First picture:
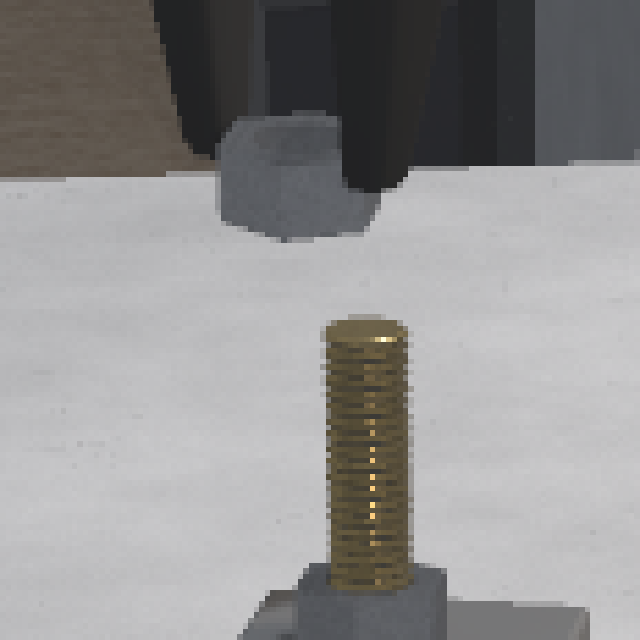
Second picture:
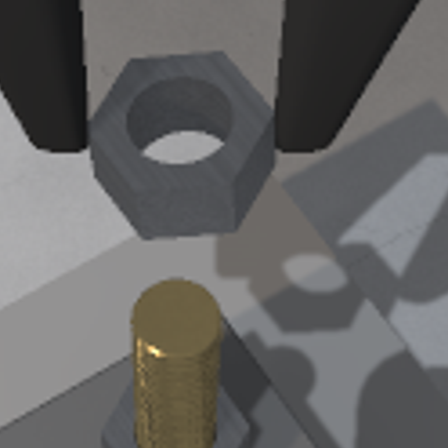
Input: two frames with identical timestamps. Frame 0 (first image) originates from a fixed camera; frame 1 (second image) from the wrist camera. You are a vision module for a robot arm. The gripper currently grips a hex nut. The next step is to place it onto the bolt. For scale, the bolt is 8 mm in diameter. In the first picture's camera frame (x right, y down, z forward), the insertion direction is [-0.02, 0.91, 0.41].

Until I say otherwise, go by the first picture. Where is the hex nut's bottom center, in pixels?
[301, 214]

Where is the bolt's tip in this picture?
[365, 328]

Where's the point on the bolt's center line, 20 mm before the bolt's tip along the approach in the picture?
[361, 104]

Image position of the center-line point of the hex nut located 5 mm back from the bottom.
[300, 158]

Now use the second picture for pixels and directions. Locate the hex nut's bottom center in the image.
[185, 172]

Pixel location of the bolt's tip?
[176, 317]

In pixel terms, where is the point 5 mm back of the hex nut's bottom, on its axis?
[181, 134]

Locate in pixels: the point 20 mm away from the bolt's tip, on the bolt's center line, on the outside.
[178, 191]

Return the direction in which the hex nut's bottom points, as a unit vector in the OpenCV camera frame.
[0.08, 0.46, 0.88]

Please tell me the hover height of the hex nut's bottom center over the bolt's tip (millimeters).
11

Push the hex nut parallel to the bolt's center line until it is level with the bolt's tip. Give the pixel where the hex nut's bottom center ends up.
[184, 244]

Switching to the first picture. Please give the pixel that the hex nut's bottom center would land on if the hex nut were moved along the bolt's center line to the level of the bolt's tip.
[304, 342]

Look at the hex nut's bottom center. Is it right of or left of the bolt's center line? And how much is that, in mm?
5 mm left

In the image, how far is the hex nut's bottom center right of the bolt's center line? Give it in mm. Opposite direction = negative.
-5

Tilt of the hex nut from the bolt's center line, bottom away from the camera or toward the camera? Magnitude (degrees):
6° away

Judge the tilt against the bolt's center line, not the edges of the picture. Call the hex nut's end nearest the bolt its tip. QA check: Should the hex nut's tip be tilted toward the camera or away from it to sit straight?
The tip should be tilted 6° toward the camera.

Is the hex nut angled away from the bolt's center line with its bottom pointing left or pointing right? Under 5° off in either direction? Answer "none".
none

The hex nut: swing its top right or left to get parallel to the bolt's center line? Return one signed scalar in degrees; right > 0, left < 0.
-1

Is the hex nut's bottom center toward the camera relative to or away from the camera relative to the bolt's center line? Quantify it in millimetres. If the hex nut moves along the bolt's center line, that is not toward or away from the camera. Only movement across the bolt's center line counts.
5 mm toward

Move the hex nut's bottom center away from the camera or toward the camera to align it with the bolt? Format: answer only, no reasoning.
Away
